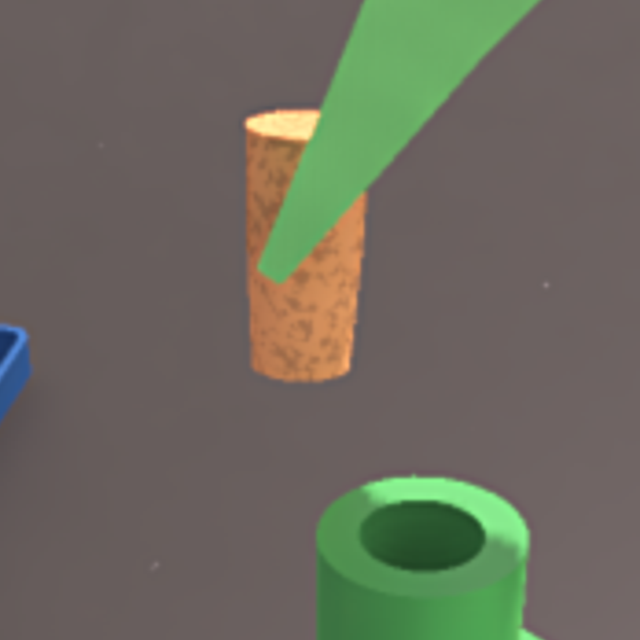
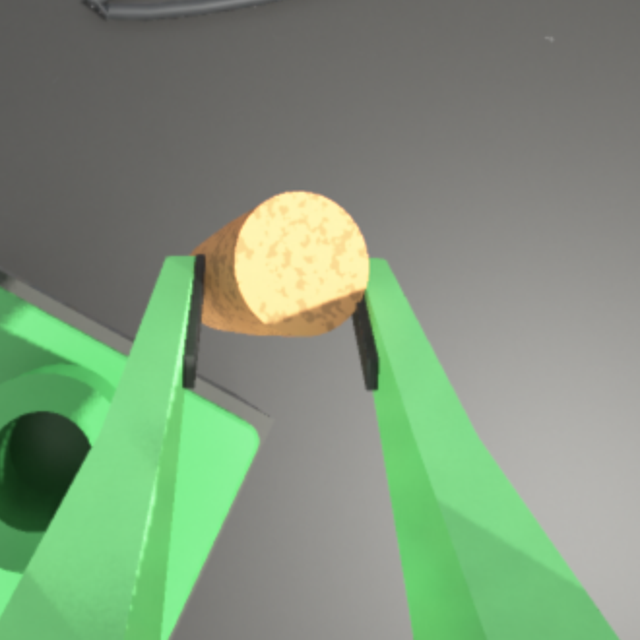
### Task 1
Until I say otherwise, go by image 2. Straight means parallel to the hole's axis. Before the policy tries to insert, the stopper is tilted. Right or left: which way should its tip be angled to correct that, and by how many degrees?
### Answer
Right, 10 degrees
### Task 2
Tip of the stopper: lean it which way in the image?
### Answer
Right
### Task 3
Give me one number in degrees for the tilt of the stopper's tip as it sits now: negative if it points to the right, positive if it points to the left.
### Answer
+10°
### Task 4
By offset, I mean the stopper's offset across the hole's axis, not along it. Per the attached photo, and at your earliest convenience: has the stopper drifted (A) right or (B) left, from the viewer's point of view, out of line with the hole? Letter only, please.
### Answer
A
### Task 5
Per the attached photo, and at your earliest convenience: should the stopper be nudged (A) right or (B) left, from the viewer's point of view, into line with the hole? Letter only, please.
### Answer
B
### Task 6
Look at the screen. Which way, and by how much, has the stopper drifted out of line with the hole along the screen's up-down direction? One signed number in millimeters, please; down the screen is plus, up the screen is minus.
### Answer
-30.3 mm
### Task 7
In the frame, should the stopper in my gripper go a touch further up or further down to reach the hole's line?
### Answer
down
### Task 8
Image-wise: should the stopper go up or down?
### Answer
Down
